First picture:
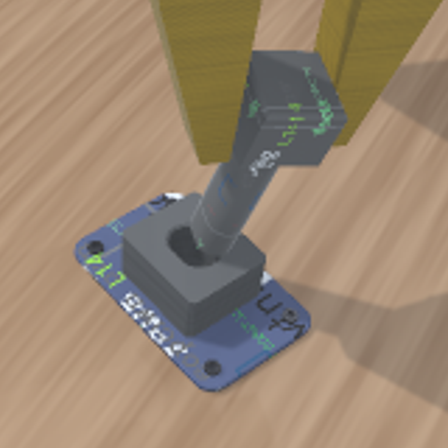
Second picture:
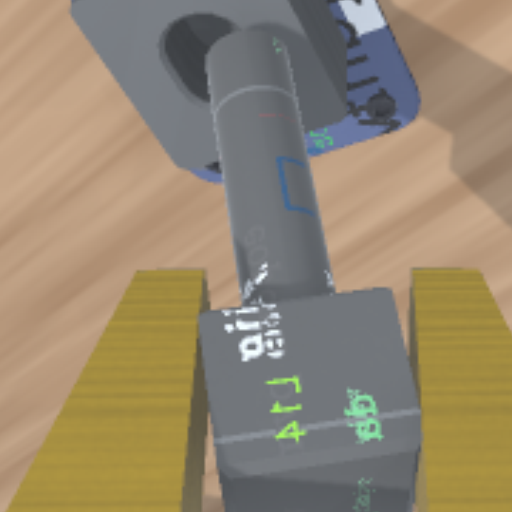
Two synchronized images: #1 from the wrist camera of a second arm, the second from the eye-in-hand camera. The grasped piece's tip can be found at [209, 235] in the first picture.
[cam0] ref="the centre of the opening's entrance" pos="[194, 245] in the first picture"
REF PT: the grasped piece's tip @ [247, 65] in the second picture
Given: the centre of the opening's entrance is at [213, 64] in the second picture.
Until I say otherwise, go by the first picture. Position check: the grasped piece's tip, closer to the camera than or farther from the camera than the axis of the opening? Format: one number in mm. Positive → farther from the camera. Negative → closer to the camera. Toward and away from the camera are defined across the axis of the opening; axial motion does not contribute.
2.6
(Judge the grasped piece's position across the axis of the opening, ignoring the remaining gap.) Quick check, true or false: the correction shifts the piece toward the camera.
True
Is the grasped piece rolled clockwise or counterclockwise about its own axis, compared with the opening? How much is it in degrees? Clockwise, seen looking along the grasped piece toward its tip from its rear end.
23° clockwise
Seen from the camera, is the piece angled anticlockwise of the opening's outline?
No
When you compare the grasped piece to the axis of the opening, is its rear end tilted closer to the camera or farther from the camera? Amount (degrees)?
5° closer
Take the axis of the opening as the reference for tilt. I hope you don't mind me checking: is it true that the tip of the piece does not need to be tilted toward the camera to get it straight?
No
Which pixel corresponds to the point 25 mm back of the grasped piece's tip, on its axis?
[243, 174]
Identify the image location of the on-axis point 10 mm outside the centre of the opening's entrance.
[197, 217]
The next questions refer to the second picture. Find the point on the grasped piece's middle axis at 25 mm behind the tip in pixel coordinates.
[276, 230]
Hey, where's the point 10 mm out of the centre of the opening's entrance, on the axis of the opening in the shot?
[206, 116]
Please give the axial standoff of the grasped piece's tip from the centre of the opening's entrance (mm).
1.4
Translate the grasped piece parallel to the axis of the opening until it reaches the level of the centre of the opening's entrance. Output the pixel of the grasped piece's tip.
[247, 58]
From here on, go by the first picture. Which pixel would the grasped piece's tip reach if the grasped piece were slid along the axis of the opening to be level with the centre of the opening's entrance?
[209, 239]
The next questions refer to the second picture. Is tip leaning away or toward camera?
toward
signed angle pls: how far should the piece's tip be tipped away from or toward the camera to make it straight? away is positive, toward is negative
+8°
